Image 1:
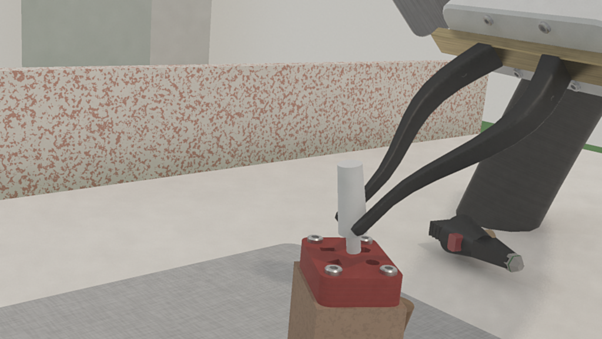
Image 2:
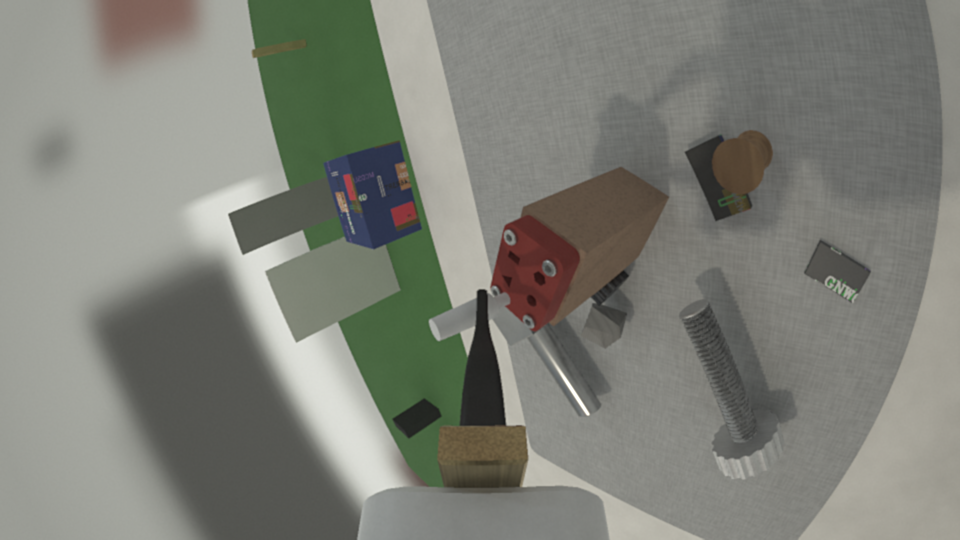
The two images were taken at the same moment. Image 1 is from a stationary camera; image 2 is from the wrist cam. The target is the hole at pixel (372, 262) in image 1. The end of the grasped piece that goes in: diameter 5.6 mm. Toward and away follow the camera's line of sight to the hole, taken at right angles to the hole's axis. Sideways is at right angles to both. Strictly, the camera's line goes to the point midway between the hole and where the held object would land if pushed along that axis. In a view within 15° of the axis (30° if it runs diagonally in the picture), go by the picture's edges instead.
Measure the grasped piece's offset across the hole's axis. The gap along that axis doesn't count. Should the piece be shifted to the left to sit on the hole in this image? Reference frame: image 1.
No

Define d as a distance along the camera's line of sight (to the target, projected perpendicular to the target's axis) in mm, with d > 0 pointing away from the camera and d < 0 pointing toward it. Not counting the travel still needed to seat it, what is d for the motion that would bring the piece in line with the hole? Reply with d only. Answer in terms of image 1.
5.7

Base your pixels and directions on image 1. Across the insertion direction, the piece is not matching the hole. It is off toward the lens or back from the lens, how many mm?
Toward the lens, 5.7 mm.

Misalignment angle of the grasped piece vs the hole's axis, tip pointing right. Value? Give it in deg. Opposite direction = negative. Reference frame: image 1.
8

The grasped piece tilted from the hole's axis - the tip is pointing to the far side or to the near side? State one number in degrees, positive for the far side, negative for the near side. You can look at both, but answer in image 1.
5

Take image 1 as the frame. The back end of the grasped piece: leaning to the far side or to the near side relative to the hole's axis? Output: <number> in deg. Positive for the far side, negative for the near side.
-5
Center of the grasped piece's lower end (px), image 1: [353, 251]
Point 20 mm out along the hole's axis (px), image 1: [377, 214]
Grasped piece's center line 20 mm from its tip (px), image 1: [351, 203]
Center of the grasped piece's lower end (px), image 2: [506, 298]
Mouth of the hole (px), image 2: [531, 300]
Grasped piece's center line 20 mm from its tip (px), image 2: [468, 315]
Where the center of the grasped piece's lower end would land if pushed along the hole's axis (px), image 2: [515, 292]
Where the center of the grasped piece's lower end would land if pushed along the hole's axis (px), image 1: [352, 265]
